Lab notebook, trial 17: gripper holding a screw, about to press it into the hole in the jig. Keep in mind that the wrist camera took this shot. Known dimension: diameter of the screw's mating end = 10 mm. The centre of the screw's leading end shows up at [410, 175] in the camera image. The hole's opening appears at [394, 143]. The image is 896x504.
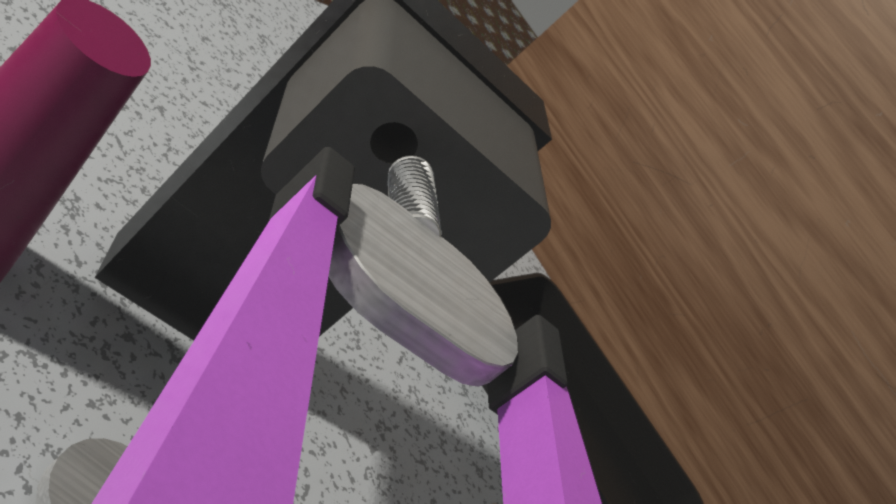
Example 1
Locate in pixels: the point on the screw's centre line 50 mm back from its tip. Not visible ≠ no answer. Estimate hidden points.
[423, 328]
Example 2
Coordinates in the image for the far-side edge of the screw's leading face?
[409, 195]
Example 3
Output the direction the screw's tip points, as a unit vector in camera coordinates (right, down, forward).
[-0.07, -0.57, 0.82]
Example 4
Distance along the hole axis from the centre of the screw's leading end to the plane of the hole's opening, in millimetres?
8.9 mm
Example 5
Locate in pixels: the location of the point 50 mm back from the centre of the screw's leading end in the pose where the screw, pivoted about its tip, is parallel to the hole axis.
[404, 331]
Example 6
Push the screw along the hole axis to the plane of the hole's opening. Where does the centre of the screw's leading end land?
[411, 154]
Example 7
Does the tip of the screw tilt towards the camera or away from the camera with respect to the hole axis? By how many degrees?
Away, 1 degree
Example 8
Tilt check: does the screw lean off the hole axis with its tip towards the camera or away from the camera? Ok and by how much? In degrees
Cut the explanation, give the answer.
Away, 1 degree
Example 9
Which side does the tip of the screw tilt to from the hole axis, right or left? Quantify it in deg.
Left, 4 degrees
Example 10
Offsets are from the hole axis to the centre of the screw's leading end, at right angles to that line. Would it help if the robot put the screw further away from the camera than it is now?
No
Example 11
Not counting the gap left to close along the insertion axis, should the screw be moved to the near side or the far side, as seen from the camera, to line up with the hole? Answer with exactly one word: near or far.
near
